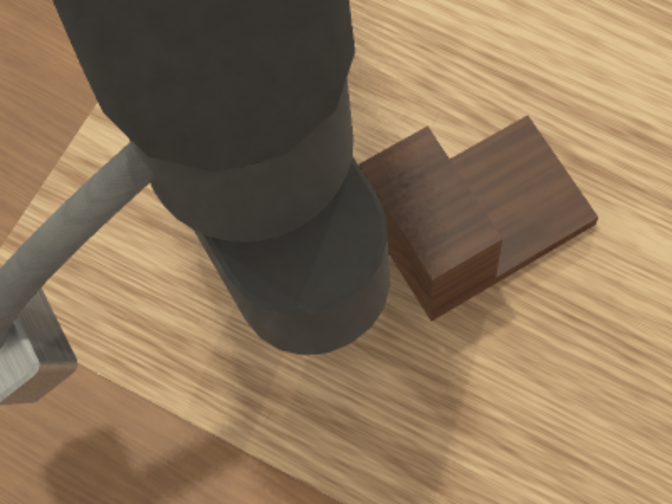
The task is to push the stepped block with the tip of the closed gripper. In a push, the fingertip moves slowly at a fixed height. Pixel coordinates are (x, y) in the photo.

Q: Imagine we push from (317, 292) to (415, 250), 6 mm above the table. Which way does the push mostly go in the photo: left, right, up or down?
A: right

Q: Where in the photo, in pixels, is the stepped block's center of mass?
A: (447, 220)

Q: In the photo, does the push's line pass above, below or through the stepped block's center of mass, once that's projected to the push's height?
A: Through it

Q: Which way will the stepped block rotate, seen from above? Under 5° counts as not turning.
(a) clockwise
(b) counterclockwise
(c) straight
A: c
